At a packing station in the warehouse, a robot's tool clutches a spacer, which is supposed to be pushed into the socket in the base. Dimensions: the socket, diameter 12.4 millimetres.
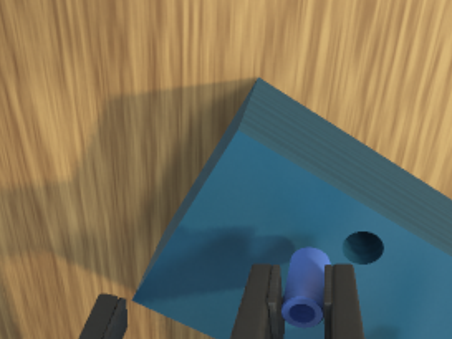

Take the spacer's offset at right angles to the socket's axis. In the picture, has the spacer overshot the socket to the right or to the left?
It has overshot to the left.
